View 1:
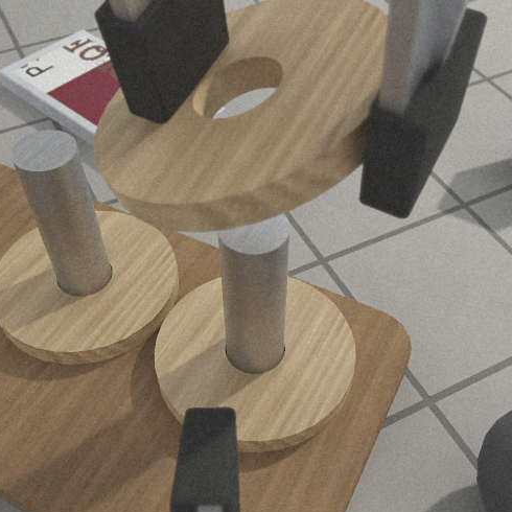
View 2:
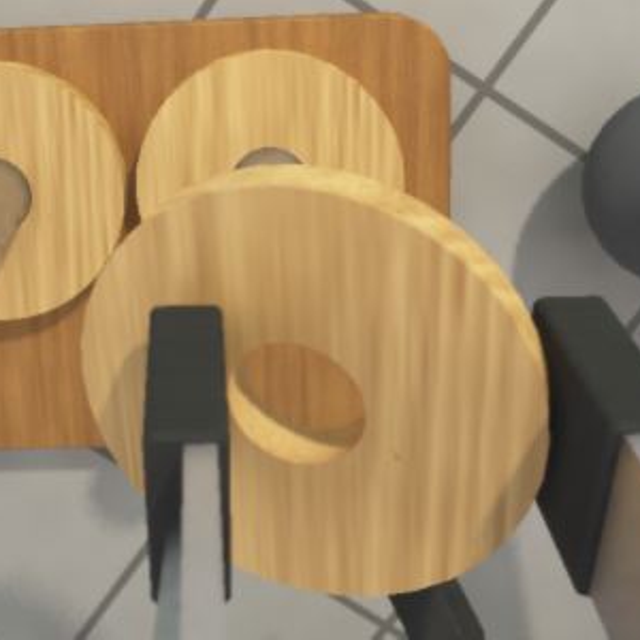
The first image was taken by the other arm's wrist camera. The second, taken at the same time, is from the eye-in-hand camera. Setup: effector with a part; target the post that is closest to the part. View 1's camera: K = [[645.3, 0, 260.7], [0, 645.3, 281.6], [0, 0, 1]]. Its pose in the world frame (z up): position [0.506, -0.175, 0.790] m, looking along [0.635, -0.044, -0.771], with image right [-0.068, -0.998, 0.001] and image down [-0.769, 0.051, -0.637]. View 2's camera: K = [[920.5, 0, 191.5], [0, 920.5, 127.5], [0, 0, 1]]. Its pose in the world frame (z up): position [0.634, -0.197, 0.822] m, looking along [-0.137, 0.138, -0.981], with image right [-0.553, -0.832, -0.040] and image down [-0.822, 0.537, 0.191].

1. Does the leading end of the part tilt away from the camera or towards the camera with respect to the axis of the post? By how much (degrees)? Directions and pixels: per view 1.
towards, 1°
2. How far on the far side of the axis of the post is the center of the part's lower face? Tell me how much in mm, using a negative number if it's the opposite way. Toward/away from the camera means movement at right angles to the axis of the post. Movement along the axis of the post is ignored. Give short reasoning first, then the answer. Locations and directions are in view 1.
View 1: leading end at (250, 117), post at (253, 227)
View 2: leading end at (308, 372), post at (282, 263)
Let g be the gap along the axis, d the offset away from view 1's camera, and s the offset to the right in view 1
s ≈ -0.3 mm
In view 1 it looks 17.3 mm out along the axis: 0.7 g + 0.71 d = 17.3
In view 2 it looks 12.1 mm out along the axis: 0.34 g - 0.88 d - 0.33 s = 12.1
Solving: g = 27.7 mm, d = -2.9 mm
=> -2.9
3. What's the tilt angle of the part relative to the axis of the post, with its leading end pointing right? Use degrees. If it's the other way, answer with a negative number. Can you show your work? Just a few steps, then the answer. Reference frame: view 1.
Leading end at (250, 117)
10 mm back along its center line: (227, 63)
If it were straight, that would be at (250, 60)
The difference has a component of 23.1 px left
At about 6.83 px/mm, that's 23.1 / 6.83 = 3.4 mm
Its tail end leans asin(3.4 / 10) = 20° that way, so its leading end points right
=> 20
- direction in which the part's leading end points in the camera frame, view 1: [0.34, 0.61, 0.72]
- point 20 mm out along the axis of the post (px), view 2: (292, 320)
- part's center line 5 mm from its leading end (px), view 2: (297, 399)
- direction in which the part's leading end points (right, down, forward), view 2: [0.34, -0.33, 0.88]
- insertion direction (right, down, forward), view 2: [0.04, -0.19, 0.98]
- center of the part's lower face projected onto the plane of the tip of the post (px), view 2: (291, 282)
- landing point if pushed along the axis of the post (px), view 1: (252, 238)
